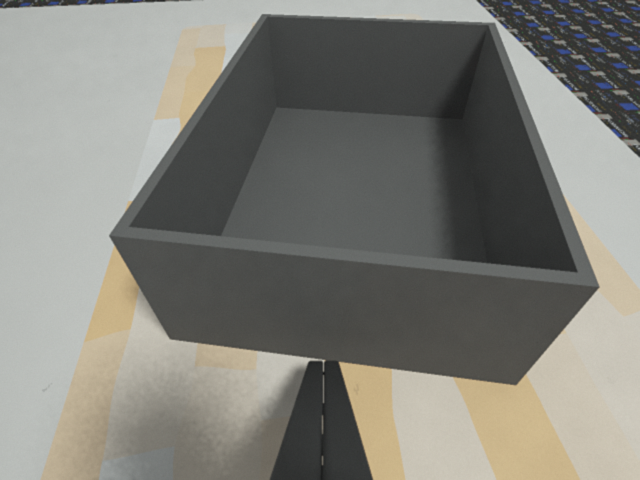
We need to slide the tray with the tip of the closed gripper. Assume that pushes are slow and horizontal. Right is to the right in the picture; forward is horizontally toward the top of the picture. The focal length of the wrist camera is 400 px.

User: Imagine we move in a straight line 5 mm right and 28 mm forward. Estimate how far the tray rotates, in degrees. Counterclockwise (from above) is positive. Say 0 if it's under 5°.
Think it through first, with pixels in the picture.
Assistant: The push goes from (323, 365) to (336, 294).
In the picture, it goes mostly up.
The center of mass is at (357, 170). Projected to the push's height, it's at (357, 178).
The push's line passes through the center of mass.
Pushing up, through the center of mass, slides it with almost no turn.
Answer: 0
